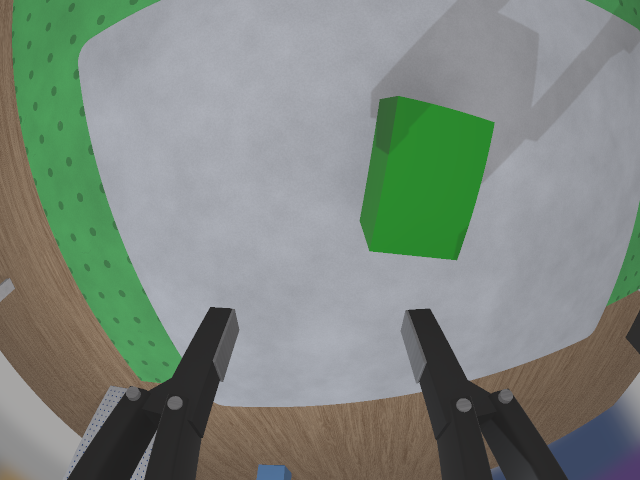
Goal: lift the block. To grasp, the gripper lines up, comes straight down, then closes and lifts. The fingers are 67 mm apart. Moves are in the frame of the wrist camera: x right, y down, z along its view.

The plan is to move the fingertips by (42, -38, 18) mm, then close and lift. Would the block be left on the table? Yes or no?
No

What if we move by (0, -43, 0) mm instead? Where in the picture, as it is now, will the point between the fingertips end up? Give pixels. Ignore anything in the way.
(320, 211)

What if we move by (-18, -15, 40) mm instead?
(286, 272)

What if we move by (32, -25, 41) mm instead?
(380, 254)

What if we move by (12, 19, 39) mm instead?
(342, 335)

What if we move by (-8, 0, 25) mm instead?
(302, 307)

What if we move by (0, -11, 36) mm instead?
(320, 281)

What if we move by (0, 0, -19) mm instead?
(320, 338)
